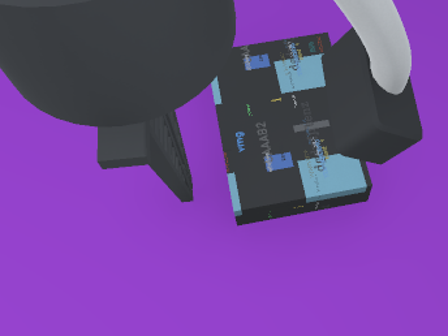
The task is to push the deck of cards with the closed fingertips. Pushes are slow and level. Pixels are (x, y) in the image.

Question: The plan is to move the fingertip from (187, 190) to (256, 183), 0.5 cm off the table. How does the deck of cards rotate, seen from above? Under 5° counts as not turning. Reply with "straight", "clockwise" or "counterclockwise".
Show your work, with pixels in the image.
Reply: In the image, it goes mostly right.
The center of mass is at (284, 124).
The push's line passes below the center of mass.
Pushing right, below the center of mass, turns it counterclockwise.
Answer: counterclockwise
